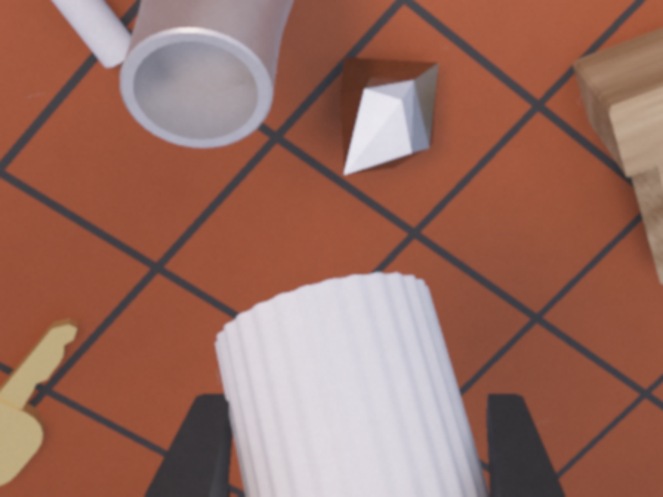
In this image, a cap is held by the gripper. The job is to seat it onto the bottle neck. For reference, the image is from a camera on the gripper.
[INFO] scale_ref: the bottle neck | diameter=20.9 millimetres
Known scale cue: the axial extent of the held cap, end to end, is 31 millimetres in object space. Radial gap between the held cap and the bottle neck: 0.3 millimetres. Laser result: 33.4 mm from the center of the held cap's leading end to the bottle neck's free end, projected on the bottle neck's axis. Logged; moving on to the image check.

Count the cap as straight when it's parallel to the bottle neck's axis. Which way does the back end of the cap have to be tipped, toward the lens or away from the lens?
Toward the lens
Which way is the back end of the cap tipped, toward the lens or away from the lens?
Away from the lens
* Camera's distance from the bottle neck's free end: 16.2 cm
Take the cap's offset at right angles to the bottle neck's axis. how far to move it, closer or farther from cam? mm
closer, 4.6 mm
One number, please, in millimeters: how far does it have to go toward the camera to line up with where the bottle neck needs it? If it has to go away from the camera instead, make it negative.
+4.6 mm
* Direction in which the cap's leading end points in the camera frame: [-0.26, -0.84, 0.48]
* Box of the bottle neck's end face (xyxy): [122, 32, 268, 147]
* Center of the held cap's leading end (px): [323, 318]
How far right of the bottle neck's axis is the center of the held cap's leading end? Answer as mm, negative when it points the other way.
+20.0
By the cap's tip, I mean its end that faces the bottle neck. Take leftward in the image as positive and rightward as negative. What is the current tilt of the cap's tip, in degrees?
19°
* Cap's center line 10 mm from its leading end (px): [344, 401]
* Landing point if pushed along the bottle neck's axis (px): [335, 136]
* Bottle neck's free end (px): [195, 91]
